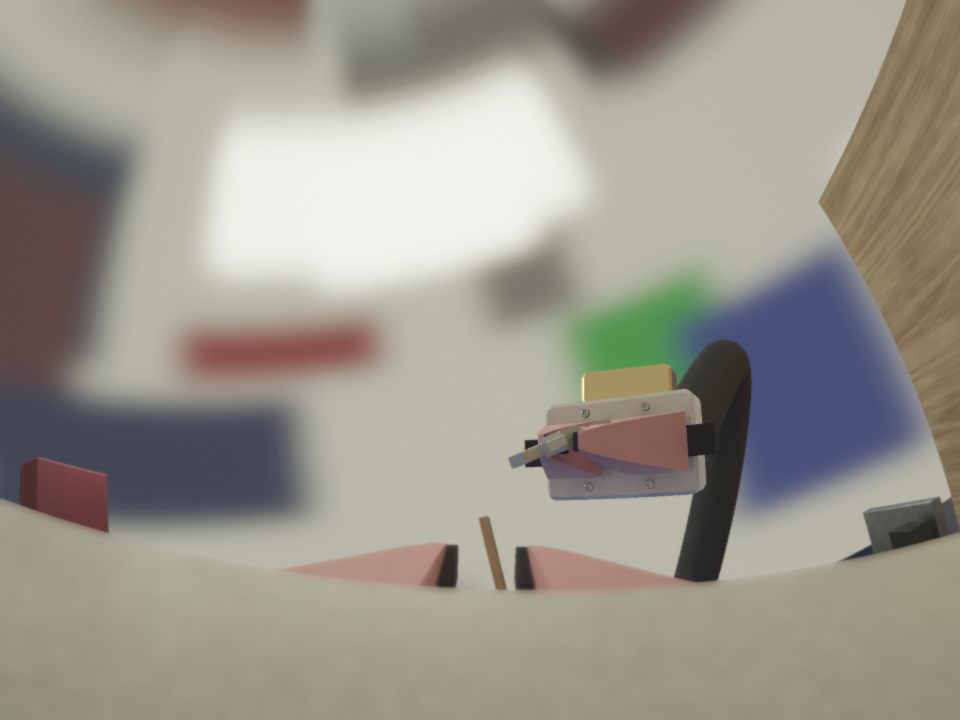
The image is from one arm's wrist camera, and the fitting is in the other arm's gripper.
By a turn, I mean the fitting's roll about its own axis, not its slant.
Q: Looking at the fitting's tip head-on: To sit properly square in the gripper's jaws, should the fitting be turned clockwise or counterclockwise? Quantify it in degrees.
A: clockwise, 15°
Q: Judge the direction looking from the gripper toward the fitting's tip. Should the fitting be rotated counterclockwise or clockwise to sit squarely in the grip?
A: counterclockwise
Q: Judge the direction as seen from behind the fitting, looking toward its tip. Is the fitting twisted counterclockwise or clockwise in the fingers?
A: clockwise
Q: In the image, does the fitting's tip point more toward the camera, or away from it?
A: toward
